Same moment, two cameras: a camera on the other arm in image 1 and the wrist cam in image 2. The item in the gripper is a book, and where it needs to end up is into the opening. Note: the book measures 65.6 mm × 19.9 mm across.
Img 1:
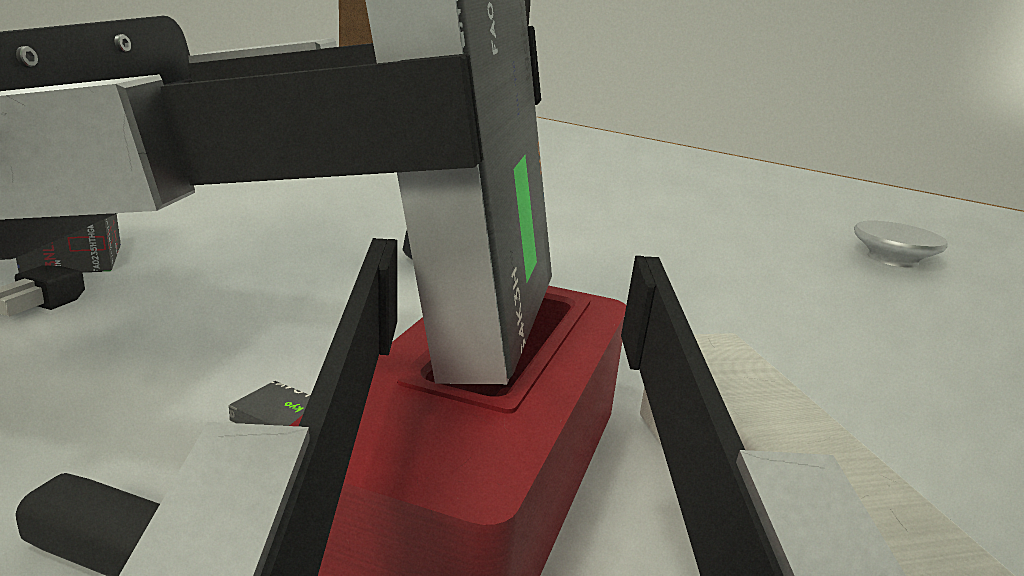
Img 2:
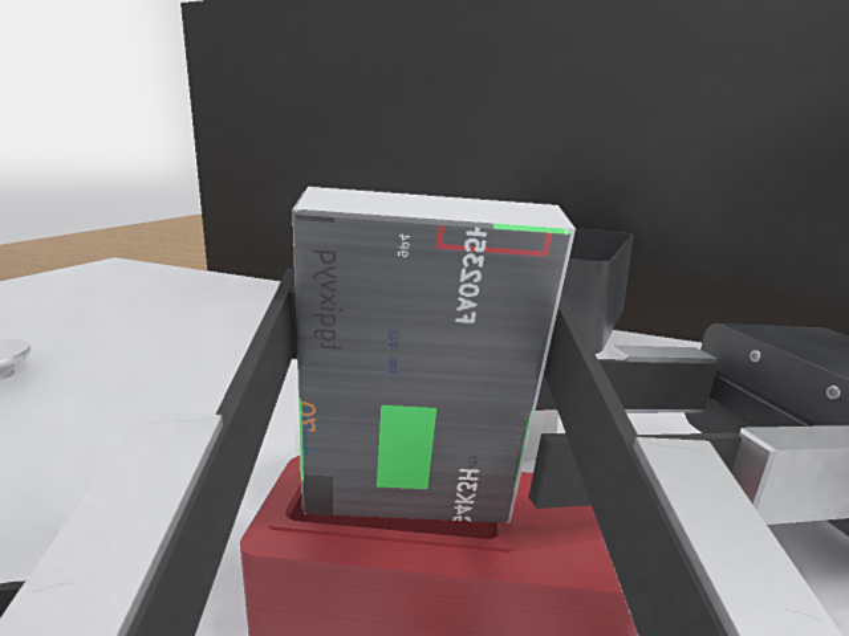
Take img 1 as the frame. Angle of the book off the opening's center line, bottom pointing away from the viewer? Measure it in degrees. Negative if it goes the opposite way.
1
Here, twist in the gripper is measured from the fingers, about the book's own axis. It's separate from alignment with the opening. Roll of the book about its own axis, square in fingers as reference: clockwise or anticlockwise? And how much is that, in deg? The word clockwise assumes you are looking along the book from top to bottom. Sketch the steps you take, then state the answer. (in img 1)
Across its bottom, its midline runs from [470, 322] to [532, 321]
Square in the fingers, that would run from [470, 322] to [532, 321]
So it's rolled about 0°
=> 0°
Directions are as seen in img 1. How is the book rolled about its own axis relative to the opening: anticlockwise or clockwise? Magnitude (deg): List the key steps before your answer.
Across its bottom, its midline runs from [470, 322] to [532, 321]
Matched to the opening, that would run from [471, 320] to [531, 323]
So it's rolled about 8° anticlockwise
=> 8° anticlockwise
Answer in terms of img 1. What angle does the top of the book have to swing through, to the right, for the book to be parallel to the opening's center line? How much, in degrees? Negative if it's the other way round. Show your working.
Bottom at [500, 322]
50 mm back along its center line: [476, 144]
If it were straight, that would be at [515, 142]
The difference has a component of 38.1 px to the left
At about 3.97 px/mm, that's 38.1 / 3.97 = 9.6 mm
Its top leans asin(9.6 / 50) = 11° that way, so its bottom points to the right
=> 11
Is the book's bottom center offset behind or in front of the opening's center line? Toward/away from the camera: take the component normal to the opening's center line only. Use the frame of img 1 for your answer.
in front
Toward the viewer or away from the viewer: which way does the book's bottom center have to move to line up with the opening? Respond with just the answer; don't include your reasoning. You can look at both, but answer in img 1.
away
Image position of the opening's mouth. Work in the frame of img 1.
[507, 332]
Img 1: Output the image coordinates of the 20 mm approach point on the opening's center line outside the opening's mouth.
[513, 267]
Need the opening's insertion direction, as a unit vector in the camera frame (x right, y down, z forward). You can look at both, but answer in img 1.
[-0.08, 0.92, 0.38]
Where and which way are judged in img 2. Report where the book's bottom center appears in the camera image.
[406, 496]
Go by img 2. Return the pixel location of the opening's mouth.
[395, 505]
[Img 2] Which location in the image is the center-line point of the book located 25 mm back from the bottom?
[412, 437]
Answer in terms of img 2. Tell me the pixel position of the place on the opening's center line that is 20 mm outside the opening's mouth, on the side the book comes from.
[396, 452]
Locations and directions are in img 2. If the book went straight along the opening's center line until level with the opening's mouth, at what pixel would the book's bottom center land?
[406, 508]
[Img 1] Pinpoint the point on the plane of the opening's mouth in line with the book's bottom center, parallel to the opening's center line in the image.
[499, 337]
